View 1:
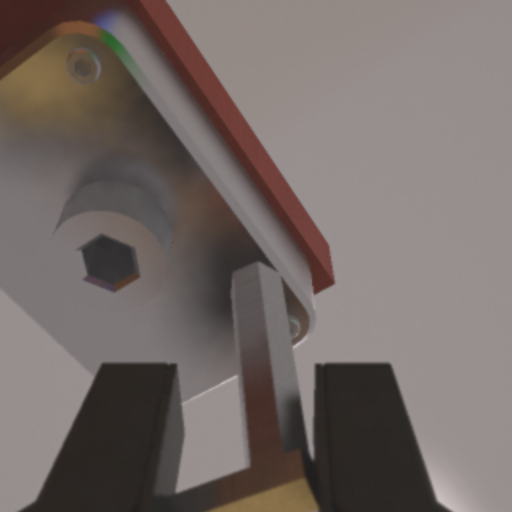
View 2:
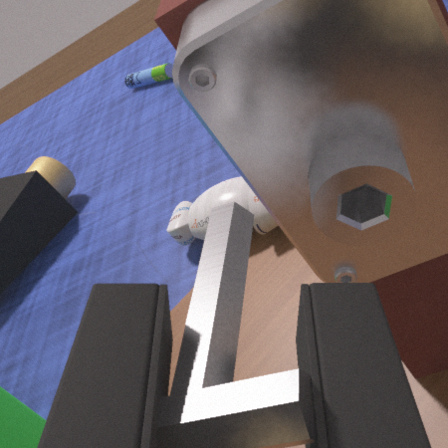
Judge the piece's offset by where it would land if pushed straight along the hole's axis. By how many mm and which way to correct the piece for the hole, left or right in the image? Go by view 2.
21 mm right
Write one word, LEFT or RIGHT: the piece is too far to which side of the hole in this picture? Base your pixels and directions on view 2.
LEFT
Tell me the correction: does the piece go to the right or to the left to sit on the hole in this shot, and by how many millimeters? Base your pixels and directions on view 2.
To the right, 21 millimeters
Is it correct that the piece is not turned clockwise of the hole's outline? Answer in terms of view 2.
No
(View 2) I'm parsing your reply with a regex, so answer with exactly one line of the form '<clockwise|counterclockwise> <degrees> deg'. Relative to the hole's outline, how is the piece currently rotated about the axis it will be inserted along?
clockwise 8 deg
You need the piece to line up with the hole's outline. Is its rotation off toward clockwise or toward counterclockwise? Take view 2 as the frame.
It's off toward clockwise.
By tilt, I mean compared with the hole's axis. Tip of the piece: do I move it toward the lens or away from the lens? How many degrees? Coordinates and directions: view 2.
Toward the lens, 4°
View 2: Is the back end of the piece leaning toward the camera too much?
Yes
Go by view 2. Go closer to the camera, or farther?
Farther.
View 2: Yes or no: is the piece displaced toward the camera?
Yes
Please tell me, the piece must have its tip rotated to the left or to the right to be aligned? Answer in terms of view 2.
To the left.
